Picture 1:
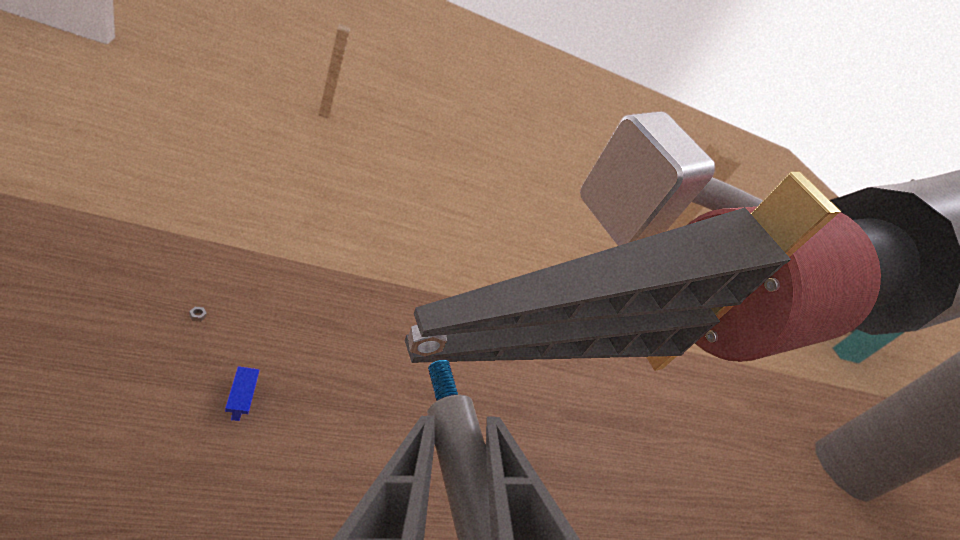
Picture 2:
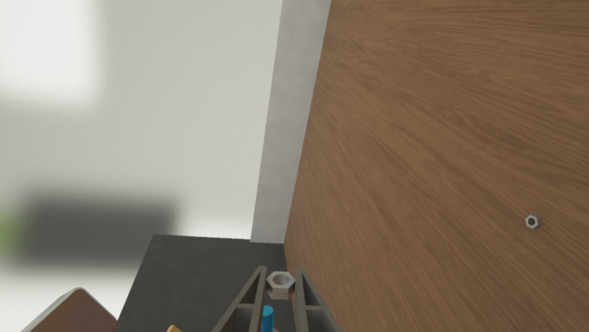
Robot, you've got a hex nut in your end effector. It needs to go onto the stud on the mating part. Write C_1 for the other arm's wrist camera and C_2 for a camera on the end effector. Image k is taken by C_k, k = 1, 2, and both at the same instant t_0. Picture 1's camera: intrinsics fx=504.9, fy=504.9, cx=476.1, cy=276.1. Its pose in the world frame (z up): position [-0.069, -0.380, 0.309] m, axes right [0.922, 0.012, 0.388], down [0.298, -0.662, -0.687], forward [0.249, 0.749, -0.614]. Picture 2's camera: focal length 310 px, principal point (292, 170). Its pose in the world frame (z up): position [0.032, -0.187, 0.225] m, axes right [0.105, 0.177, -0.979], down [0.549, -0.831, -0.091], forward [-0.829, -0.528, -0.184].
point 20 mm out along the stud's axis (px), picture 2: (267, 262)
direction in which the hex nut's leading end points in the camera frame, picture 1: [0.20, 0.78, -0.60]
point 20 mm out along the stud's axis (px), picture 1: (422, 303)
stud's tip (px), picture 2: (266, 310)

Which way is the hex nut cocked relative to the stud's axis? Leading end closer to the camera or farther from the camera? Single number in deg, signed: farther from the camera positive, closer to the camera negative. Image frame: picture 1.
-2
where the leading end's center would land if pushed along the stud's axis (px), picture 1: (435, 374)
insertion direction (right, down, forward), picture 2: [-0.05, 0.97, 0.22]
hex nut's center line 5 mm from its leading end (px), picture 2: (280, 279)
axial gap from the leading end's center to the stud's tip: 8.6 mm
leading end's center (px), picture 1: (428, 347)

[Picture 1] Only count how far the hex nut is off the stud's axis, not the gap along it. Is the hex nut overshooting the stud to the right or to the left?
left
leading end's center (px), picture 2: (280, 291)
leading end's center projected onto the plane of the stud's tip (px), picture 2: (279, 311)

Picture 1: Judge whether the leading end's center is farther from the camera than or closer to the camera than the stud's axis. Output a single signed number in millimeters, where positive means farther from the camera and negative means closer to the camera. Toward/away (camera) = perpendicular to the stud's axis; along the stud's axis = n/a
4.9

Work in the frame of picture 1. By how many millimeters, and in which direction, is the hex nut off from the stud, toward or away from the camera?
4.9 mm away from the camera
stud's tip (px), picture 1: (438, 365)
